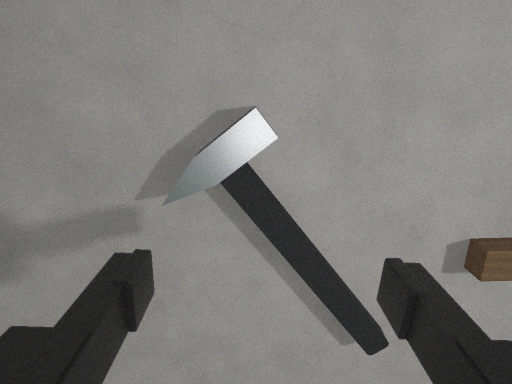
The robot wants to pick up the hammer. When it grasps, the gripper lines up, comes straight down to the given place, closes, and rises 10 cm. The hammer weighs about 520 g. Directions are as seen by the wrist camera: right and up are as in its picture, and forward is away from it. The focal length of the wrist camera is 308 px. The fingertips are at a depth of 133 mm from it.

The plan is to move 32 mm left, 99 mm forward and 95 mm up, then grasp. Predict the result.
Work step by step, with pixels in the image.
Open fingertips: (154, 110) and (284, 116)
Their height above the table: 13 mm
Way in: clear.
The fingers overlap it by 14 mm from their tips.
They meet a corner or a slope.
That's too steep for friction to hold.
Answer: It slips out as the fingers close.
